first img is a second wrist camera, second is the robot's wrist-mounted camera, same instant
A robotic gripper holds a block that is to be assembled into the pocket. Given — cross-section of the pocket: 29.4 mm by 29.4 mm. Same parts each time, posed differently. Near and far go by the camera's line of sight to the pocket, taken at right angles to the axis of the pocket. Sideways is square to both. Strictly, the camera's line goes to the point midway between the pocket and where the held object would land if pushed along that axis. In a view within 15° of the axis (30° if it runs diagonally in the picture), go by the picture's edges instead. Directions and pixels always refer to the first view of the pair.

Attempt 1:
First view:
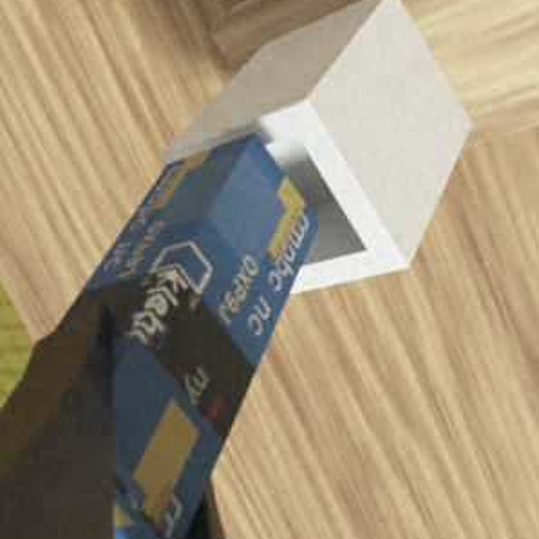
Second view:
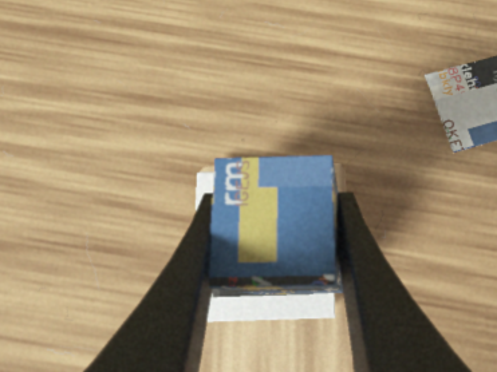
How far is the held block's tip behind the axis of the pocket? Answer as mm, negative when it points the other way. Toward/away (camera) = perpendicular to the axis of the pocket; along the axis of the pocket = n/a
-8

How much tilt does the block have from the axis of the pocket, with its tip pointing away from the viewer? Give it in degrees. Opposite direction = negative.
-2

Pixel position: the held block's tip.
(242, 192)

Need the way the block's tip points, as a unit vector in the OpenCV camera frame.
[0.40, -0.52, 0.76]

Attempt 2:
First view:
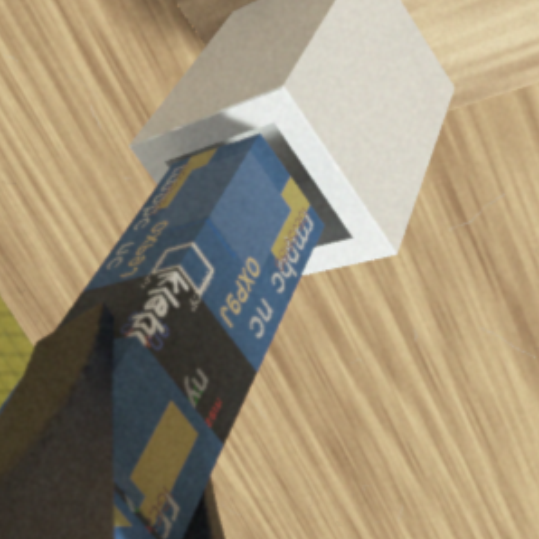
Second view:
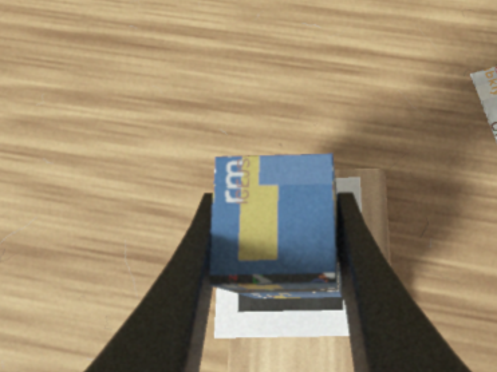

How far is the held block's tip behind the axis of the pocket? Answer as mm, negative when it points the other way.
-1

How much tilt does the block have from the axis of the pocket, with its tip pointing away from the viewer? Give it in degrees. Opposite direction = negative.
0

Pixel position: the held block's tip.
(246, 193)

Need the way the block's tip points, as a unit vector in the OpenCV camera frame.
[0.42, -0.52, 0.75]
